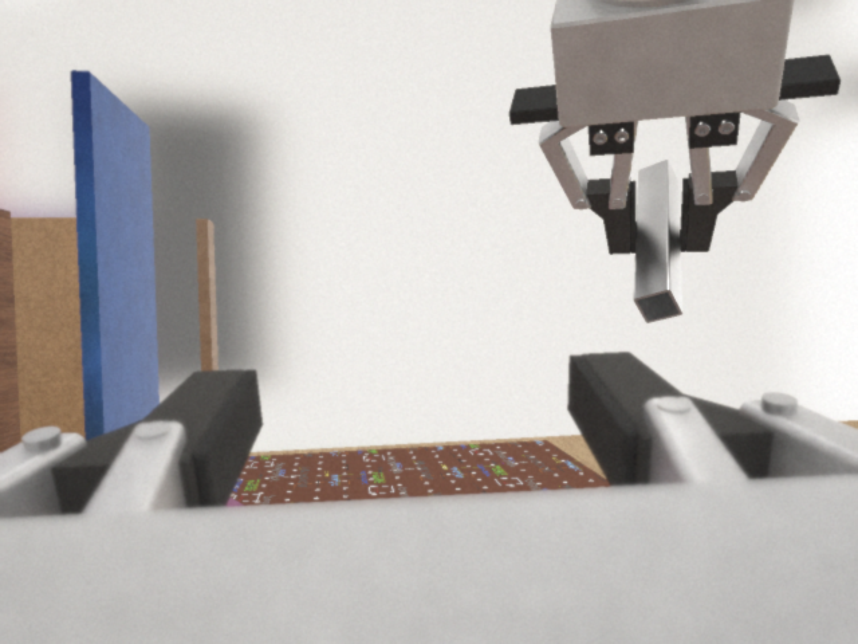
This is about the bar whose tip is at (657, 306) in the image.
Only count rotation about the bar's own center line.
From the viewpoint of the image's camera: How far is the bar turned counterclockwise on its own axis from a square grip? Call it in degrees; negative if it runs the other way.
21
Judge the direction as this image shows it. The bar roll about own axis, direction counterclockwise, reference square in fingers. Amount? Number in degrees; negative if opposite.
21
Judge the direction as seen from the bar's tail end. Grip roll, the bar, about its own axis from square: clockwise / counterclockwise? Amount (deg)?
Clockwise, 21 degrees
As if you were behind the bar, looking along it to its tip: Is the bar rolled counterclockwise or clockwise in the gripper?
Clockwise
